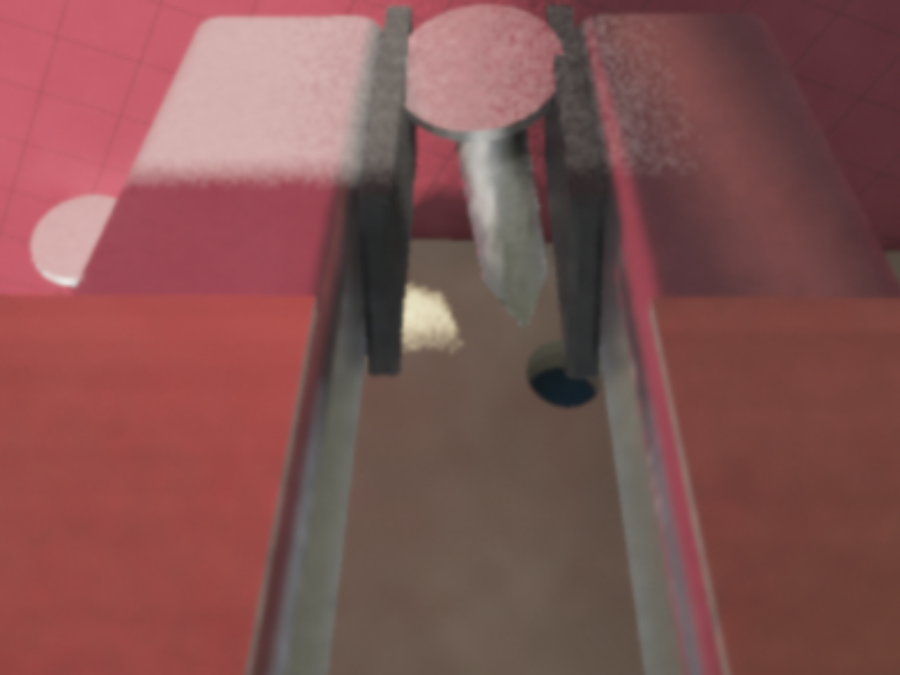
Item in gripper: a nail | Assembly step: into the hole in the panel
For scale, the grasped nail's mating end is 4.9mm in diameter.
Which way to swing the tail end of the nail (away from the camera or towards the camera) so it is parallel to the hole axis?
Away

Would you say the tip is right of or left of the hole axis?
Left

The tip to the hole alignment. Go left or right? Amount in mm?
Right, 3.9 mm

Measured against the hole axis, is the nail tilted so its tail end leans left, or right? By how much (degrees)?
Left, 7.5°

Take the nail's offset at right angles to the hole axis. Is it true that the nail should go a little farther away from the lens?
Yes

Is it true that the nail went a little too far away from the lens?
No

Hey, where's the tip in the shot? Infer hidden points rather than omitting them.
[523, 322]

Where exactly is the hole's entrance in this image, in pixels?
[564, 373]

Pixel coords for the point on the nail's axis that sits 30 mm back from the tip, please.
[478, 65]

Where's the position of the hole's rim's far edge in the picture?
[567, 340]

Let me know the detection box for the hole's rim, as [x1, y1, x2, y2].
[526, 340, 602, 408]

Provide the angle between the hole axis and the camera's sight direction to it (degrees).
32.7°

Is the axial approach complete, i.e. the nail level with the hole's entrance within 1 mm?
No
